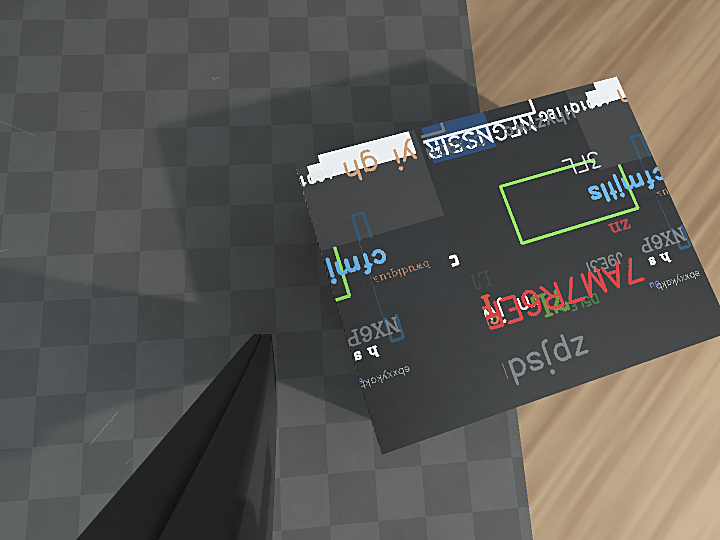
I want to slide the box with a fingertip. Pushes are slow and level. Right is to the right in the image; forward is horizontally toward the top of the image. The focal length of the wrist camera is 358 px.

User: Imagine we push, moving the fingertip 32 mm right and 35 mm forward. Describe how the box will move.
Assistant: It slides, and turns clockwise by about 10° (seen from above).
